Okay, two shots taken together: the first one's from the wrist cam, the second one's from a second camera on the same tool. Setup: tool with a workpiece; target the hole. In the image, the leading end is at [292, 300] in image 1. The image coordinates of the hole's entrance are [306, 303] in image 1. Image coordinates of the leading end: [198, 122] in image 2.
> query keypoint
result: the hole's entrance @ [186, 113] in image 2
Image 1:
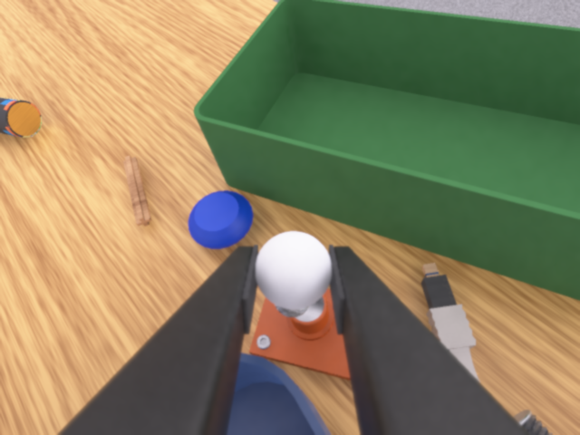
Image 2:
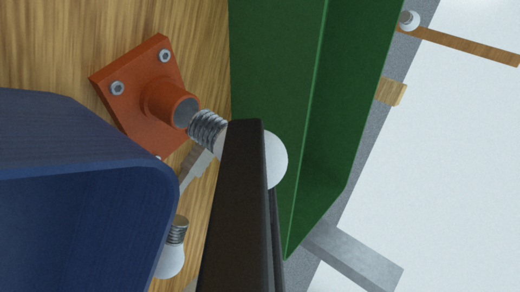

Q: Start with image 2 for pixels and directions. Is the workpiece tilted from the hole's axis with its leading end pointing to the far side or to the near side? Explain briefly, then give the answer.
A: Leading end at [198, 122]
30 mm back along its center line: [258, 161]
If it were straight, that would be at [256, 156]
The difference has a component of 4.7 px to the far side
At about 1.18 px/mm, that's 4.7 / 1.18 = 4.0 mm
Its rear end leans asin(4.0 / 30) = 8° that way, so its leading end points to the near side
=> near side
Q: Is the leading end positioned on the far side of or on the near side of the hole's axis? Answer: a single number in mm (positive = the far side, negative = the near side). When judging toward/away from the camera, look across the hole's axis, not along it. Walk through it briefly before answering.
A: Image 2: leading end at [198, 122], hole at [186, 113]
Image 1: leading end at [292, 300], hole at [306, 303]
Let g be the gap along the axis, d the offset away from image 2's camera, and s the offset downward in image 2
s ≈ 1.0 mm
In image 2 it looks 5.9 mm out along the axis: 0.77 g + 0.64 d = 5.9
In image 1 it looks -4.8 mm across the axis (right is positive): 1.0 d - 0.01 s = -4.8
Solving: g = 11.6 mm, d = -4.8 mm
=> -4.8
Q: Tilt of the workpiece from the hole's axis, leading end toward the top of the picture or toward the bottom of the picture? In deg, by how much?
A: up, 2°
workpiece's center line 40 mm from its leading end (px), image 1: [294, 254]
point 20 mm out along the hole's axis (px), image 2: [220, 132]
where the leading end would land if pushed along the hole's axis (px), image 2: [178, 111]
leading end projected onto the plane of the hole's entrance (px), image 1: [295, 309]
